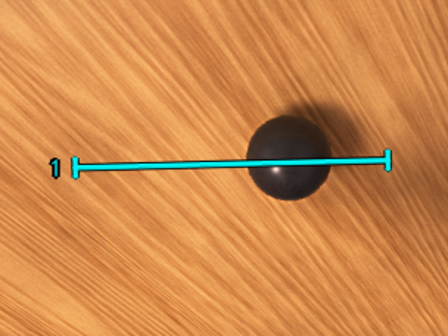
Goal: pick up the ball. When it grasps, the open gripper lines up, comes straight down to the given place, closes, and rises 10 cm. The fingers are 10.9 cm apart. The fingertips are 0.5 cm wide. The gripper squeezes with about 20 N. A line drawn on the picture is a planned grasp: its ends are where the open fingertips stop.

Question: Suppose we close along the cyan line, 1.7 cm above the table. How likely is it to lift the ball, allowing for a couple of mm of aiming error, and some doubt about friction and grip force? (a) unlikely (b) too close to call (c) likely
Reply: c
